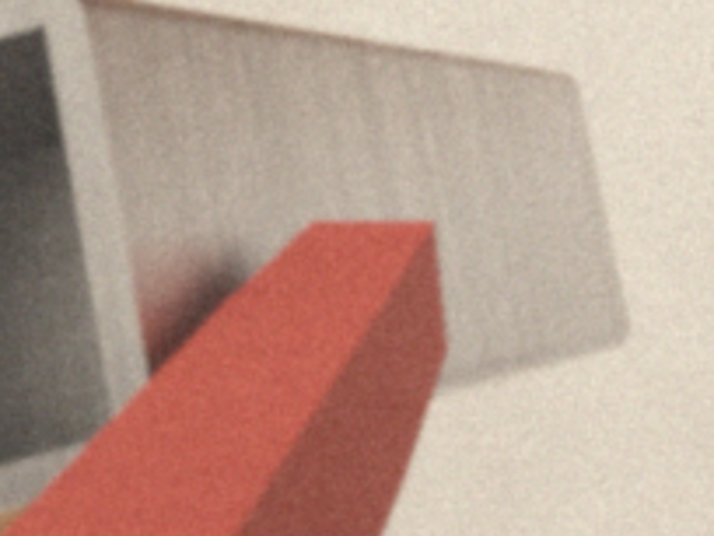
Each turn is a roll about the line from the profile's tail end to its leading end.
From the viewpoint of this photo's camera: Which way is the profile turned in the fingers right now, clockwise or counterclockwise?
counterclockwise
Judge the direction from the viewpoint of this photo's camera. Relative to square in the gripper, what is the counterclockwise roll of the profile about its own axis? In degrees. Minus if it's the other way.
15.6
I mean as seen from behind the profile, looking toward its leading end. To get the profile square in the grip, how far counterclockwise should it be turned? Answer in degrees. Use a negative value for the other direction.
-15.6
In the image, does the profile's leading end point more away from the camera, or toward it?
away
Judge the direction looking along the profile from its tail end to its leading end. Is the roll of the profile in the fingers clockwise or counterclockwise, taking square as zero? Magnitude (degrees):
counterclockwise, 15.6°
